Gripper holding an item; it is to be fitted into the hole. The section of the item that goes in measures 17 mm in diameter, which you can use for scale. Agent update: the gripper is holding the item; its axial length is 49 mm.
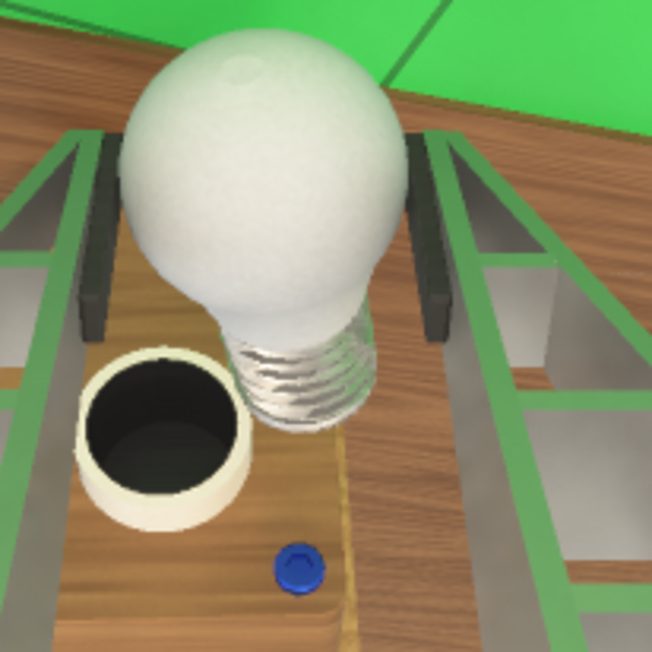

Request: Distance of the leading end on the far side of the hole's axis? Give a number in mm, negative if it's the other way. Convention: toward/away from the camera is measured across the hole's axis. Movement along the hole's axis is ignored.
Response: 1
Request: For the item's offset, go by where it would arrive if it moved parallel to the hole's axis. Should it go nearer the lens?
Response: Yes
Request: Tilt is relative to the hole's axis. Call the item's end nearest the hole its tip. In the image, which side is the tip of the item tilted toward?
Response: Right
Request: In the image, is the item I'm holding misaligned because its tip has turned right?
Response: Yes
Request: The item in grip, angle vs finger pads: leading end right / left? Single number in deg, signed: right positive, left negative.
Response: 9
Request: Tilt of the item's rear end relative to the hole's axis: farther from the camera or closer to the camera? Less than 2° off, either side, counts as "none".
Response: farther
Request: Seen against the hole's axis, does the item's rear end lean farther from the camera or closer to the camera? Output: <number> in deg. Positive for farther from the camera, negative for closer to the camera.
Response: 5
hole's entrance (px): (161, 424)
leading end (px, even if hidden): (306, 374)
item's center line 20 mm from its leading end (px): (283, 268)
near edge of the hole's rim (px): (160, 495)
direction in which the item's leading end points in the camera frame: [0.15, 0.65, 0.75]
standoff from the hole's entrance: 9 mm
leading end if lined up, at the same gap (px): (157, 388)
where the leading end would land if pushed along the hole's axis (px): (304, 410)
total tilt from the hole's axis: 10°
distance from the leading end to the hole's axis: 17 mm
